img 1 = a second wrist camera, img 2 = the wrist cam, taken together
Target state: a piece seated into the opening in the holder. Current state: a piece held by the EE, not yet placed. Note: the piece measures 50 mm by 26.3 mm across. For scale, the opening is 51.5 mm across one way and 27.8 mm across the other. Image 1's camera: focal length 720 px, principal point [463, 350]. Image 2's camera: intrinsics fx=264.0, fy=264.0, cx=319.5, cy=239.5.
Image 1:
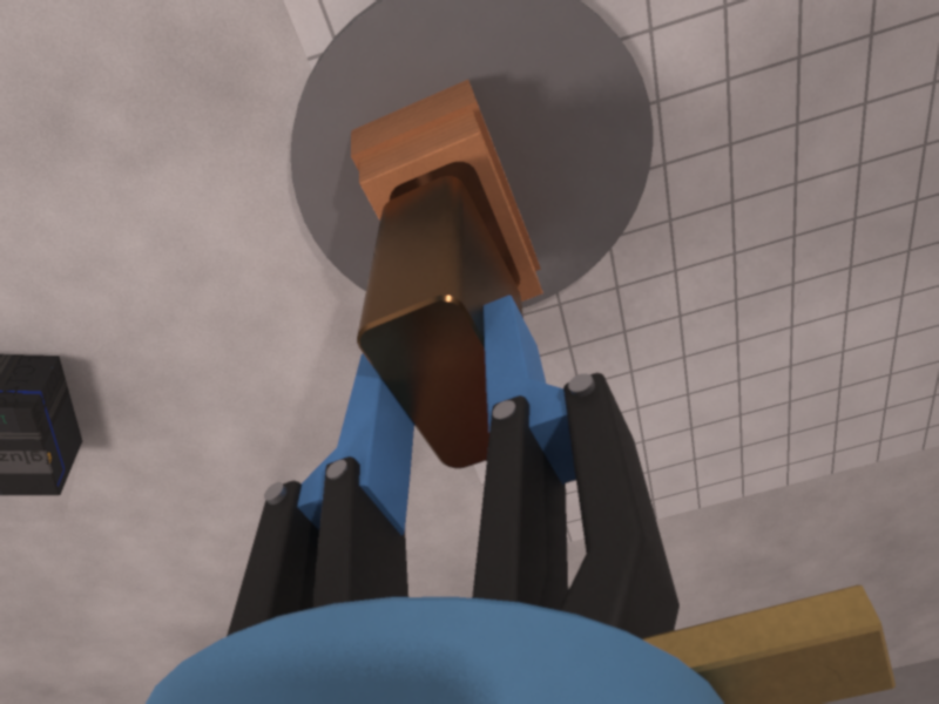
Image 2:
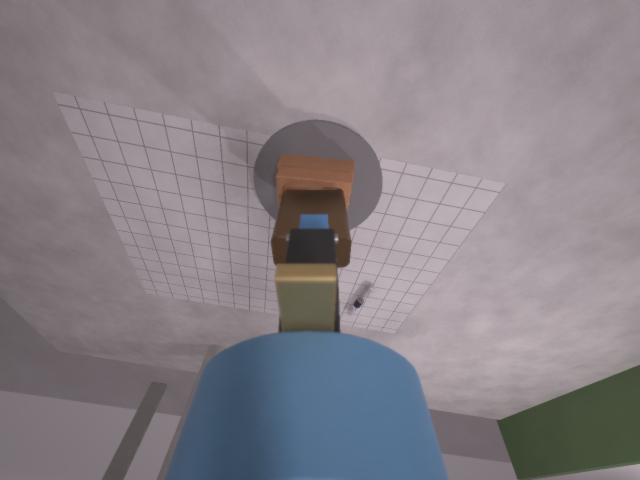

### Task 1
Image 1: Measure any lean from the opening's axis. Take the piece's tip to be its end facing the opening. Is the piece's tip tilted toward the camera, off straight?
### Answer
No.

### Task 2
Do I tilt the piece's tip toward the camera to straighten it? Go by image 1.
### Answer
Yes.

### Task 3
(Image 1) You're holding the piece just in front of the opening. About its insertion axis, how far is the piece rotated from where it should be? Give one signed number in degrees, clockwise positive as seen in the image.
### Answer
-4°

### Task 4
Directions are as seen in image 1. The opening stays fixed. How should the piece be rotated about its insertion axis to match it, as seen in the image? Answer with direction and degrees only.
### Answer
clockwise 4 degrees

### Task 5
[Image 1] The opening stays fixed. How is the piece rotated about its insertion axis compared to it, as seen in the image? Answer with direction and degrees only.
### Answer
counterclockwise 4 degrees

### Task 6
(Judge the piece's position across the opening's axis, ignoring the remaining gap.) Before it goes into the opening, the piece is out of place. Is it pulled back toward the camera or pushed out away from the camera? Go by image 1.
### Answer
Pulled back

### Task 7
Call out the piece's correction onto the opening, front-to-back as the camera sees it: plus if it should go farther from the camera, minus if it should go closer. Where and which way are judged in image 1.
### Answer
+0.8 mm

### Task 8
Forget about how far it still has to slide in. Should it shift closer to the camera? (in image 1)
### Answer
No

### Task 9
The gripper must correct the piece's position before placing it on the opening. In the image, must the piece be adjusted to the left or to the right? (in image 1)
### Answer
To the right

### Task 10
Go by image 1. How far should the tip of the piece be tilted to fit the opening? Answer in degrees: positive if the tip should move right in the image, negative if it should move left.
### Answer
-6°
